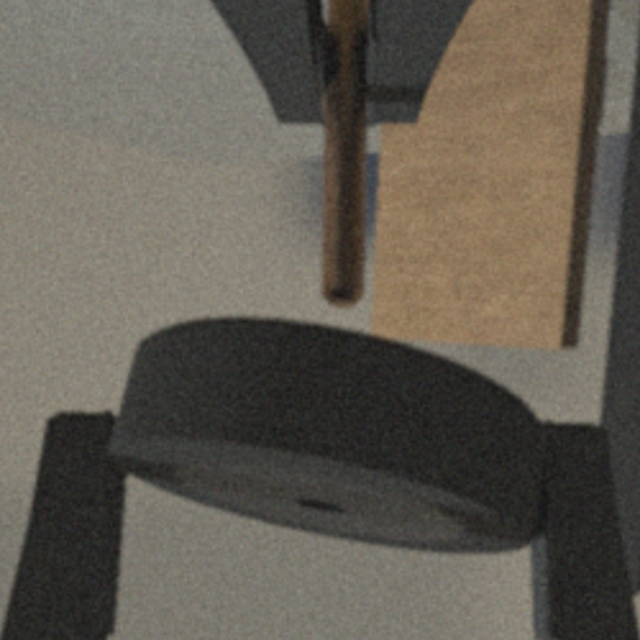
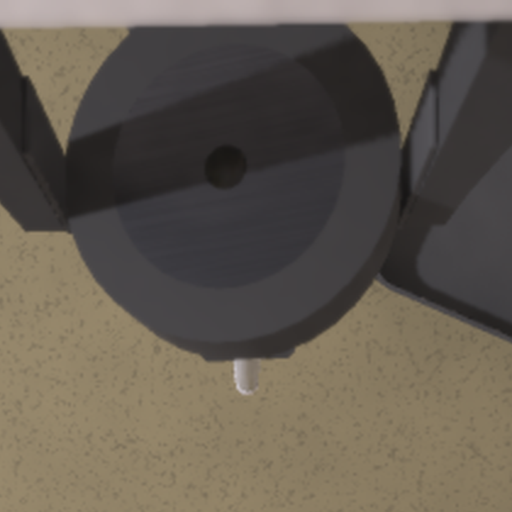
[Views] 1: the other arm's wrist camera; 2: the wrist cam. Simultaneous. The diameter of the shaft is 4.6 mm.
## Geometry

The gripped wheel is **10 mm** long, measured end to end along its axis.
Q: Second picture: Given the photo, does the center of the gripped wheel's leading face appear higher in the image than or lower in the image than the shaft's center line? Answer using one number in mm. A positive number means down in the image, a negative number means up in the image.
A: -6
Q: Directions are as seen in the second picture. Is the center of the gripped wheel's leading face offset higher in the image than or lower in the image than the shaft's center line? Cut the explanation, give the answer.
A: higher
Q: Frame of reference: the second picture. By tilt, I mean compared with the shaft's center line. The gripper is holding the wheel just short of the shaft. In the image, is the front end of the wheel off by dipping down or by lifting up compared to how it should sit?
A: down
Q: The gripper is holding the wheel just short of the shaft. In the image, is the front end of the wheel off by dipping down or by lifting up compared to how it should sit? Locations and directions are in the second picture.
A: down
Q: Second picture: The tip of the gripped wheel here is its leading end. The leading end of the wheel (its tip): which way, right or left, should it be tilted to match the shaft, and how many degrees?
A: Left, 11°
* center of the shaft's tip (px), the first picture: (342, 304)
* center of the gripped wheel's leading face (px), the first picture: (341, 402)
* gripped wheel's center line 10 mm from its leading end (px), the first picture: (320, 503)
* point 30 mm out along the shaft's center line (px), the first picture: (338, 595)
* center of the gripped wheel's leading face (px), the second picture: (243, 204)
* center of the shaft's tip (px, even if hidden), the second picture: (244, 274)
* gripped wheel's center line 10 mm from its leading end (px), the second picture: (226, 168)
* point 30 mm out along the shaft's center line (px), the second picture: (242, 209)
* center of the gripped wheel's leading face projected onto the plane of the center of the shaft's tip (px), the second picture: (243, 229)
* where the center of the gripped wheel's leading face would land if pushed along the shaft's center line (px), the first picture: (343, 285)
